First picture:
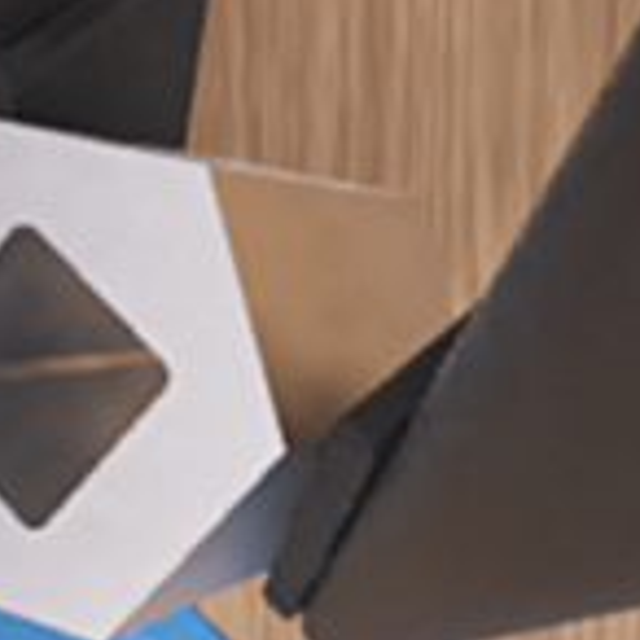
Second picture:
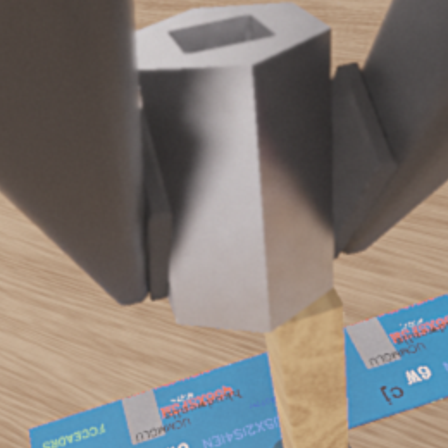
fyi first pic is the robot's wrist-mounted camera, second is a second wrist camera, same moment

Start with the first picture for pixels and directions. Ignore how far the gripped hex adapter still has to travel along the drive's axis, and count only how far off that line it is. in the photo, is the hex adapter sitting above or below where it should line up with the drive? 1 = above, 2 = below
2

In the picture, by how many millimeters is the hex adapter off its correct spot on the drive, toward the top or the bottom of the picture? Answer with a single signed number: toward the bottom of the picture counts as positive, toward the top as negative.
+5 mm

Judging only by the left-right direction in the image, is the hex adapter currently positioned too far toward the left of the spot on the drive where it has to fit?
No

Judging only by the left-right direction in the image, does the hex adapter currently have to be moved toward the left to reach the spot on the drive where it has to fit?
Yes

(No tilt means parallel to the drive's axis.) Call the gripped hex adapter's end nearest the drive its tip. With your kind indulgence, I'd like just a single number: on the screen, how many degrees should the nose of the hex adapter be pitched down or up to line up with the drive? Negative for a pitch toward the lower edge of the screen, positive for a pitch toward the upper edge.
-4.1°

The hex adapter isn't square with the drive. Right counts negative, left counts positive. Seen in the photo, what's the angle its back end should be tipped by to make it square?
-13.1°

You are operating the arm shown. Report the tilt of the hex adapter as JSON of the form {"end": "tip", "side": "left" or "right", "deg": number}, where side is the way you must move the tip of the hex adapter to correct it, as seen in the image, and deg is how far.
{"end": "tip", "side": "left", "deg": 13.1}
